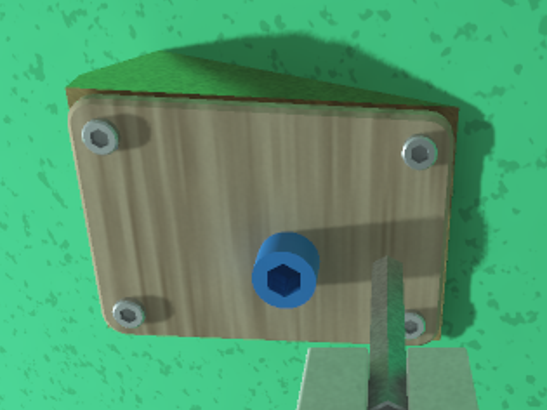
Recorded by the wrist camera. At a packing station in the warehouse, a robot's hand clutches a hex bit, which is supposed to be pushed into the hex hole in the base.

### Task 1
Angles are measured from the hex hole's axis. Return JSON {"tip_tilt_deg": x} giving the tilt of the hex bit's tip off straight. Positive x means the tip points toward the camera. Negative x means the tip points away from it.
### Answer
{"tip_tilt_deg": -2}
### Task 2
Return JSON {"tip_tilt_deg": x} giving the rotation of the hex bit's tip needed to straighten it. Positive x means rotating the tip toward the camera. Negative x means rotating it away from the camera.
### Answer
{"tip_tilt_deg": 2}
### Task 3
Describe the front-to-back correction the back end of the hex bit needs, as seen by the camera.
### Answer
Leaning away from the camera
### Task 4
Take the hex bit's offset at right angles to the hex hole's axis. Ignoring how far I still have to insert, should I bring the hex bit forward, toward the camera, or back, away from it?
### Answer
I should bring it back.
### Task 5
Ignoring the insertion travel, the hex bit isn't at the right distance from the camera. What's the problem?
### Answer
It's too close to the camera.
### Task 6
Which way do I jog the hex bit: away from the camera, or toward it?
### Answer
away
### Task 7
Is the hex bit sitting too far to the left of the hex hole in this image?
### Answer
No
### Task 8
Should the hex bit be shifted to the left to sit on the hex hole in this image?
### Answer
Yes
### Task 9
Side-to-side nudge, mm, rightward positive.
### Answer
-16 mm
